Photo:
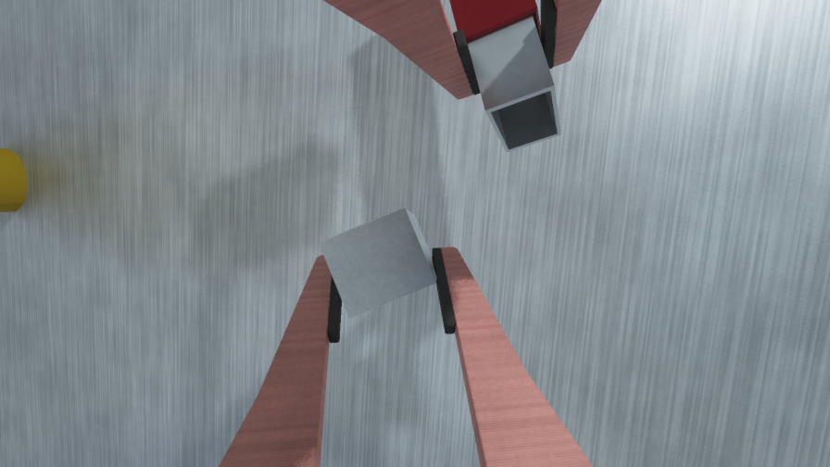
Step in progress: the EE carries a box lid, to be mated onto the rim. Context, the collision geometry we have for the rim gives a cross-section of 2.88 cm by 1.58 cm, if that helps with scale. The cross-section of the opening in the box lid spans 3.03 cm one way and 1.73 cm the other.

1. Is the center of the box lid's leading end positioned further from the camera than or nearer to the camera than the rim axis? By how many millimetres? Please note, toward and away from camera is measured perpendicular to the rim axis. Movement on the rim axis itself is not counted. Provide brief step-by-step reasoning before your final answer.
Leading end at (373, 226), rim at (526, 123)
Gap along the axis ≈ 15.2 mm
Pushed straight on, it lands at (364, 175)
Its miss has a component of 12.6 px further from the camera
Scale that way ≈ 1.54 px/mm
Offset = 12.6 / 1.54 = 8.2 mm
=> further, 8.2 mm
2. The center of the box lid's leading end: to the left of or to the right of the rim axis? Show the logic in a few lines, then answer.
Leading end at (373, 226), rim at (526, 123)
Gap along the axis ≈ 15.2 mm
Pushed straight on, it lands at (364, 175)
Its miss has a component of 169.1 px to the left
Scale that way ≈ 3.69 px/mm
Offset = 169.1 / 3.69 = 45.8 mm
=> left
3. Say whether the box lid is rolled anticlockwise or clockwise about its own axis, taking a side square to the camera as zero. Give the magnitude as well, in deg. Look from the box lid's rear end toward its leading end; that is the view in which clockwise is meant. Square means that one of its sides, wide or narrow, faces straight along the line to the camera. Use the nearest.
anticlockwise, 8°
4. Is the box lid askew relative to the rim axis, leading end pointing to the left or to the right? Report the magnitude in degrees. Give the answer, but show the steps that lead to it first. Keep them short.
Leading end at (373, 226)
10 mm back along its center line: (386, 259)
If it were straight, that would be at (379, 261)
The difference has a component of 6.4 px to the right
At about 3.6 px/mm, that's 6.4 / 3.6 = 1.8 mm
Its rear end leans asin(1.8 / 10) = 10° that way, so its leading end points to the left
=> left, 10°
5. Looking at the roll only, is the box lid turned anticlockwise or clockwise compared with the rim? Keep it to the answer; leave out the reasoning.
clockwise
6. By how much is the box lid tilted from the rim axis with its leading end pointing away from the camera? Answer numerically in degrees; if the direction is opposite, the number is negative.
-14
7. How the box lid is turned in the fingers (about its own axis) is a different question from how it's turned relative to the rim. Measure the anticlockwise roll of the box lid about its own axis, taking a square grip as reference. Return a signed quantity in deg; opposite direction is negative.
8
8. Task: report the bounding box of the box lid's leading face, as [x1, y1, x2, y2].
[318, 206, 413, 242]
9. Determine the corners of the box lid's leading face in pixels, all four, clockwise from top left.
(318, 242), (404, 206), (413, 213), (350, 240)
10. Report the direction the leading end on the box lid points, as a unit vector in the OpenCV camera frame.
[-0.39, -0.92, 0.04]
